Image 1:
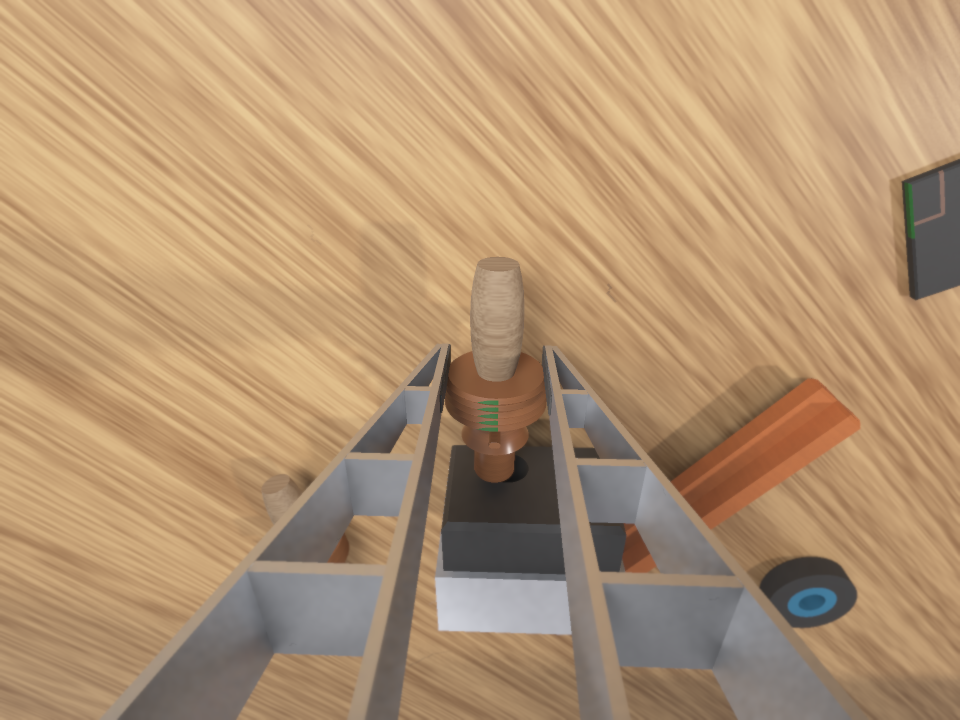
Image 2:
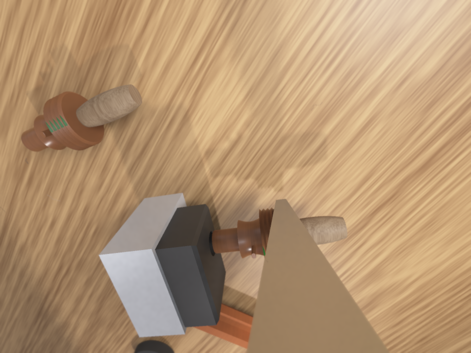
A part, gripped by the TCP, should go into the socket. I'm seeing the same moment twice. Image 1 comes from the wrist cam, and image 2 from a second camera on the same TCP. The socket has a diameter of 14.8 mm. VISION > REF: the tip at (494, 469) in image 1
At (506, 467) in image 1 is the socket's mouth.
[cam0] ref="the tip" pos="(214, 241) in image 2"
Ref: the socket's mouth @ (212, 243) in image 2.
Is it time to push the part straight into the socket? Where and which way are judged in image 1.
Not yet. Shift the part 4.3 mm right and 4.6 mm farther from the camera. Then push it straight in.
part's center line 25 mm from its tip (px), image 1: (495, 408)
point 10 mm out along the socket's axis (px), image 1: (507, 444)
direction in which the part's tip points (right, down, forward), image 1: [0.00, 0.86, 0.51]
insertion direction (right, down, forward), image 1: [0.00, 0.86, 0.51]
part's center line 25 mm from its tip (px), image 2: (257, 237)
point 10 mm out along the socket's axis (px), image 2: (228, 241)
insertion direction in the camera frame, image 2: [-0.98, 0.15, 0.14]
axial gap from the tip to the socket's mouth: 3.2 mm
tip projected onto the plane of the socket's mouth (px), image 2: (209, 242)
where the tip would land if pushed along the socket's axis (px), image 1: (494, 476)
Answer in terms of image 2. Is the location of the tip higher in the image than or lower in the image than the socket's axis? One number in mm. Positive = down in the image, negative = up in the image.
-0.8
